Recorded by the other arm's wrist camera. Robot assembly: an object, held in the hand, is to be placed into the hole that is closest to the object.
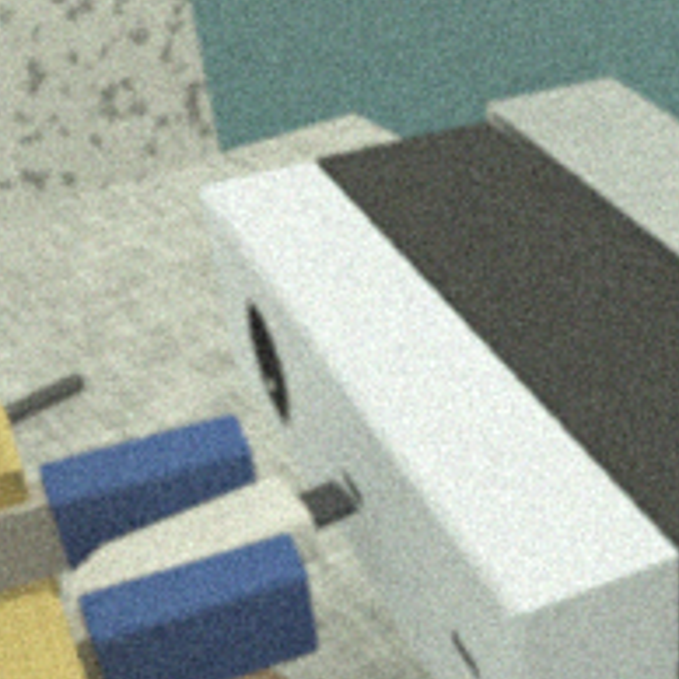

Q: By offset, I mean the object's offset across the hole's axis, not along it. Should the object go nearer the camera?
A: No
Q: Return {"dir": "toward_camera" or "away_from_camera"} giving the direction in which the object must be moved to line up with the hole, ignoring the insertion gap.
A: {"dir": "away_from_camera"}
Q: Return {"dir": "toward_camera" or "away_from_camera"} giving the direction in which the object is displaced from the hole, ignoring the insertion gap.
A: {"dir": "toward_camera"}
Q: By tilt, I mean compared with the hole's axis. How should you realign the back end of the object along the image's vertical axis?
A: Tilt it up
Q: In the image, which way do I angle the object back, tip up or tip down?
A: Tip down
